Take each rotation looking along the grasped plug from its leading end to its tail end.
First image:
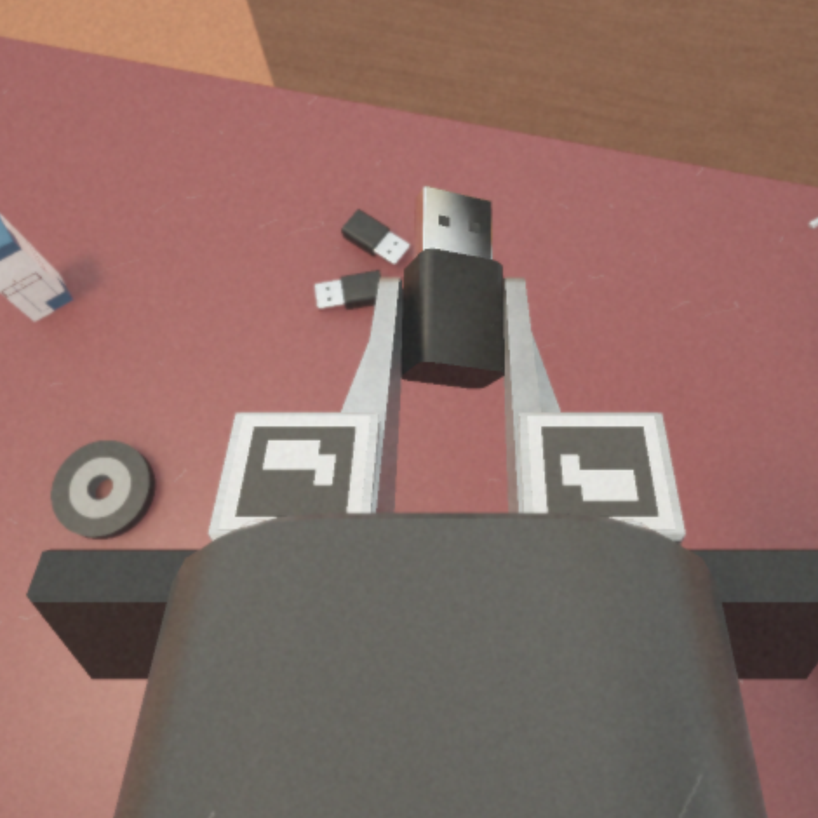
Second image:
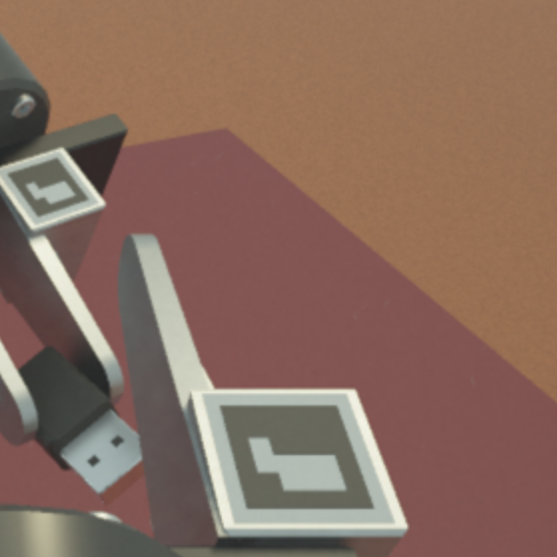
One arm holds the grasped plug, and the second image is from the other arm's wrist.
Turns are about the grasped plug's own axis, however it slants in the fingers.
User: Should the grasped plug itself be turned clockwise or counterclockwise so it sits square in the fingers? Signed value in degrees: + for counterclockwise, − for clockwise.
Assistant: -25
